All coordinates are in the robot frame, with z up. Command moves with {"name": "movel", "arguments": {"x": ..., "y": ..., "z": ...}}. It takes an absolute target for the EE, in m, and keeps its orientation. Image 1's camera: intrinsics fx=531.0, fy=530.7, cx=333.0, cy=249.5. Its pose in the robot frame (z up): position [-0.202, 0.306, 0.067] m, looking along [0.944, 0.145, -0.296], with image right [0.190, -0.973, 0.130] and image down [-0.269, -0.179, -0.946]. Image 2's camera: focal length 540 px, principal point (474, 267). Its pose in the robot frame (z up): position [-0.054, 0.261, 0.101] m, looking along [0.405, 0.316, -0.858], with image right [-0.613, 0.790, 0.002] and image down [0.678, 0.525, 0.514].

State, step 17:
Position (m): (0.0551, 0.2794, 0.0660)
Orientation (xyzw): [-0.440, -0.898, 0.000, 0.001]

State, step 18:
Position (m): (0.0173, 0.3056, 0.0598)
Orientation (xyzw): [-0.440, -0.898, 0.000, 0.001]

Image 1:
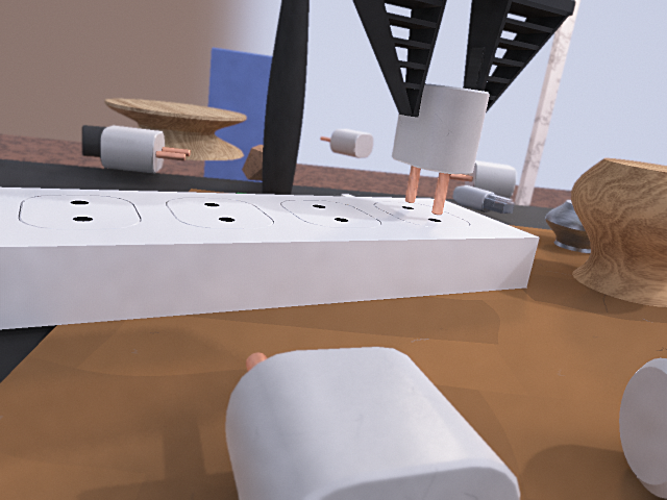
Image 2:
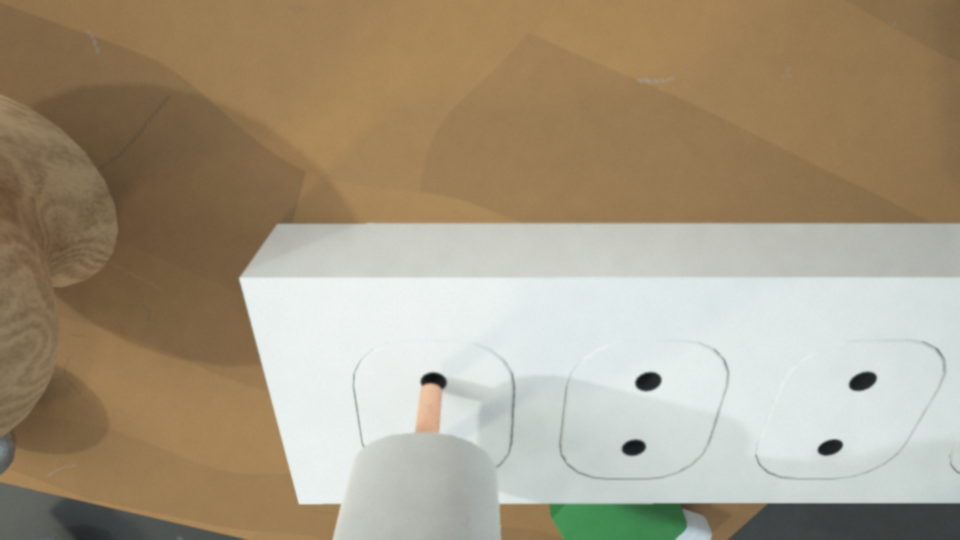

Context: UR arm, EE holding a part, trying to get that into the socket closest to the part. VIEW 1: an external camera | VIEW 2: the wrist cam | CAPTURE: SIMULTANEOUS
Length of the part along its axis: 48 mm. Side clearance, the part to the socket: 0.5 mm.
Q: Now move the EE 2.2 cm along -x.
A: {"name": "movel", "arguments": {"x": -0.0047, "y": 0.3056, "z": 0.0598}}

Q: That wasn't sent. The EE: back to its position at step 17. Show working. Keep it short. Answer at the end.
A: Now at (0.0173, 0.3056, 0.0598)
Move by (0.0378, -0.0262, 0.0062)
x: 0.0173 + 0.0378 = 0.0551
y: 0.3056 - 0.0262 = 0.2794
z: 0.0598 + 0.0062 = 0.0660
Answer: {"name": "movel", "arguments": {"x": 0.0551, "y": 0.2794, "z": 0.0660}}

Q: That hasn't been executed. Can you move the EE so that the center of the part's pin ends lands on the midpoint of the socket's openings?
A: {"name": "movel", "arguments": {"x": 0.0173, "y": 0.3060, "z": 0.0572}}
